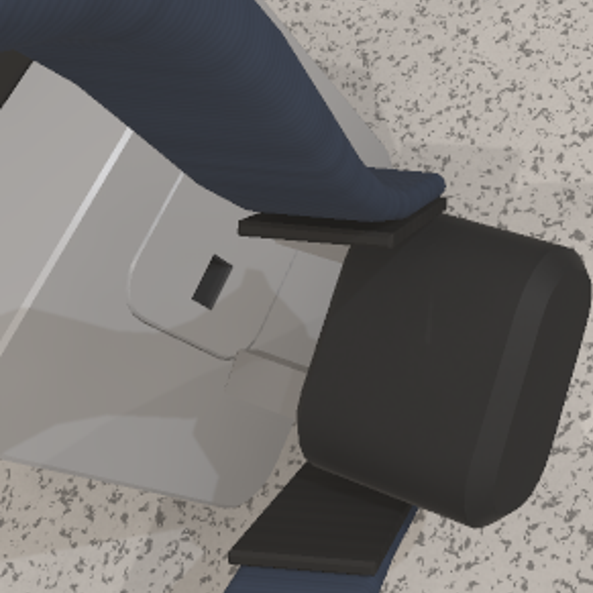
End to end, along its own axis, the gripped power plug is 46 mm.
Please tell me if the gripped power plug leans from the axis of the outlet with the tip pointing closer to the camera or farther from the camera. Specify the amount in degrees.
3° farther

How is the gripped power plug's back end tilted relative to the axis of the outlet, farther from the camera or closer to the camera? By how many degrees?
3° closer

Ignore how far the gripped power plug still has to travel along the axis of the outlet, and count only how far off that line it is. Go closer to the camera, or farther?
Farther.

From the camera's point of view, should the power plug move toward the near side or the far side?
Toward the far side.

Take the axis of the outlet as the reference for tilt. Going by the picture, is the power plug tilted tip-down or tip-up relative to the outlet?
tip-up

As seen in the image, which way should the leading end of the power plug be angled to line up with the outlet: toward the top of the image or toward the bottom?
bottom

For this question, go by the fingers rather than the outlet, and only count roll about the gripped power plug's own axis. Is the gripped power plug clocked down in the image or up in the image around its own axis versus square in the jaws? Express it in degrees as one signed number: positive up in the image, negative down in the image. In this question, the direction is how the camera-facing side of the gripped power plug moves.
17

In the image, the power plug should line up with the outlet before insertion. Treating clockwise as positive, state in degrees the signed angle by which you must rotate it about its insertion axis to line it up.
+17°

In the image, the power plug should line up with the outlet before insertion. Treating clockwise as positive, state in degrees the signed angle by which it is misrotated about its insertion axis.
-17°
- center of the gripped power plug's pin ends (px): (263, 295)
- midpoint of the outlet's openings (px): (243, 219)
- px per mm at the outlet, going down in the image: 6.2
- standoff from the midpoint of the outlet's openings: 0.015 m
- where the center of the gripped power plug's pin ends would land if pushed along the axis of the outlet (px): (179, 277)
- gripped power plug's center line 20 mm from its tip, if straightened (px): (384, 322)
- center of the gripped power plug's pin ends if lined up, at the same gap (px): (322, 235)
